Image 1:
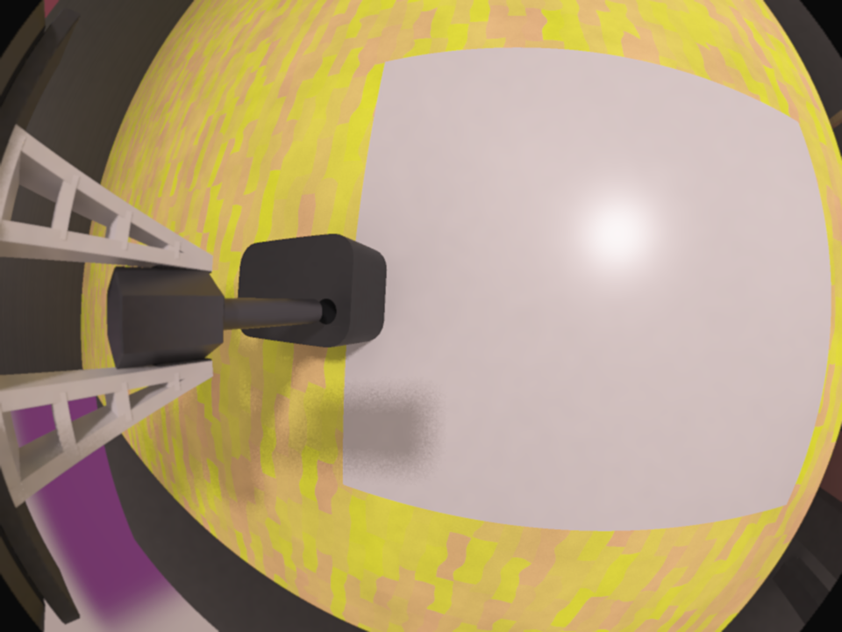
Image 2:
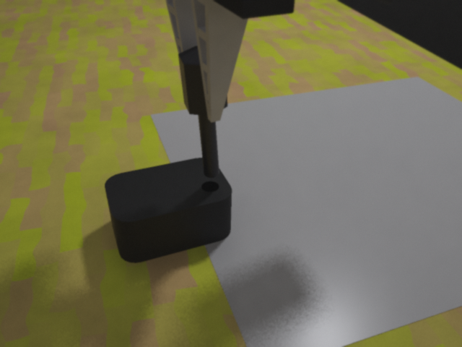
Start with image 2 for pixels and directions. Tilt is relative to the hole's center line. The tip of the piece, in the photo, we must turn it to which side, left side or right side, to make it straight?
left

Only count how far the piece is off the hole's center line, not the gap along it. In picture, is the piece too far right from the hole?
Yes

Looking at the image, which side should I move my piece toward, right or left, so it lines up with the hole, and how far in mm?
Left, 1.0 mm

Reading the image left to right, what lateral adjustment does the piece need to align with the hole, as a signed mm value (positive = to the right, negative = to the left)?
-1.0 mm

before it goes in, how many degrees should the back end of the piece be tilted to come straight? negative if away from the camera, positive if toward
-4°

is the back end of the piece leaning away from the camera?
no
